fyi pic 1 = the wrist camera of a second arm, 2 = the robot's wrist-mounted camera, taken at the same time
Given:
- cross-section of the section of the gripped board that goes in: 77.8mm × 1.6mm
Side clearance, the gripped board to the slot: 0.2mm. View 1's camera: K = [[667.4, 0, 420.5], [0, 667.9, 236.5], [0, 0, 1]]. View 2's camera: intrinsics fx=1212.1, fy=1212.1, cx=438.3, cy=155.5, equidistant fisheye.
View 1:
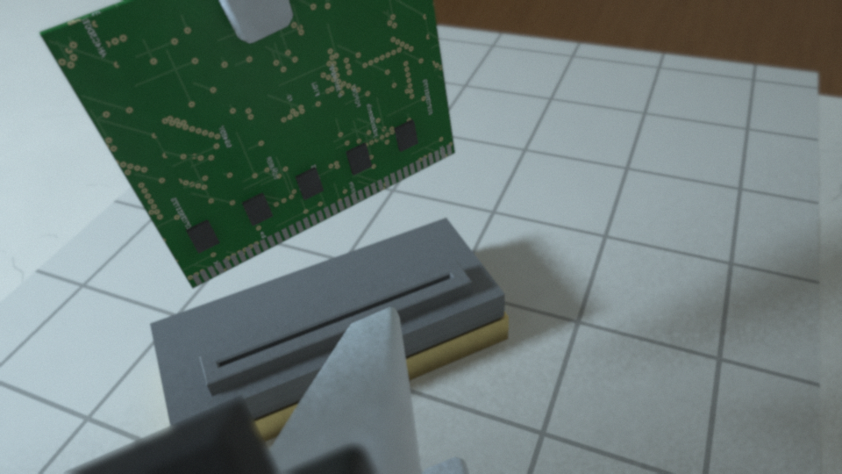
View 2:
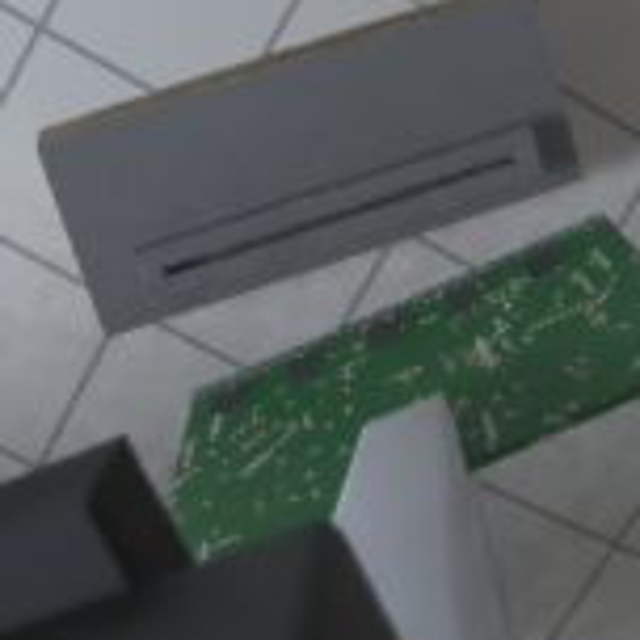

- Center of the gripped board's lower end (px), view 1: (331, 215)
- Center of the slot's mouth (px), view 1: (340, 317)
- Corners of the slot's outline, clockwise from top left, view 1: (222, 359), (445, 274), (448, 278), (223, 364)
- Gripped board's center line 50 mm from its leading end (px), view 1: (272, 43)
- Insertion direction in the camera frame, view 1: [0.07, 0.73, 0.68]
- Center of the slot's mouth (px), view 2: (342, 215)
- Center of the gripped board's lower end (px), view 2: (397, 307)
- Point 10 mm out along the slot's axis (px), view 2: (348, 225)
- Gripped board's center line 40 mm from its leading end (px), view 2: (416, 394)
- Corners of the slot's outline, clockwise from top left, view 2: (170, 267), (510, 154), (512, 163), (173, 275)
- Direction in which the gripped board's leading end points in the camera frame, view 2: [-0.10, -0.19, 0.98]
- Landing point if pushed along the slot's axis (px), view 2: (363, 243)
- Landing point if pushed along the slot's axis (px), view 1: (355, 330)
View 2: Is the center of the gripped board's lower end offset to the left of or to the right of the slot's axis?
Right
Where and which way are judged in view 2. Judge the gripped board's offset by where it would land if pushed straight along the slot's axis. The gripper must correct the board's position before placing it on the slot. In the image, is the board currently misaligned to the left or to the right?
To the right
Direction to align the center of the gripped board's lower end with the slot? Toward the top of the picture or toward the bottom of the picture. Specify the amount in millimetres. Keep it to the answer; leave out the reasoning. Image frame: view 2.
Up, 6.2 mm
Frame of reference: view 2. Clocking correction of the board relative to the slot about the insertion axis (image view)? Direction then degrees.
CW 7 deg
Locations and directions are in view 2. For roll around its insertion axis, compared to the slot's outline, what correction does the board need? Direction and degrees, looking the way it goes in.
Clockwise 7°
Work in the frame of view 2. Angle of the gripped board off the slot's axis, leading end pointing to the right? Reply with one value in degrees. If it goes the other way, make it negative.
5
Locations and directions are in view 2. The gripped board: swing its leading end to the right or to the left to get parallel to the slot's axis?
Left
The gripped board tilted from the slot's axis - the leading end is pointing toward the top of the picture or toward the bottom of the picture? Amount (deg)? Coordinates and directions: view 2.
Up, 1°
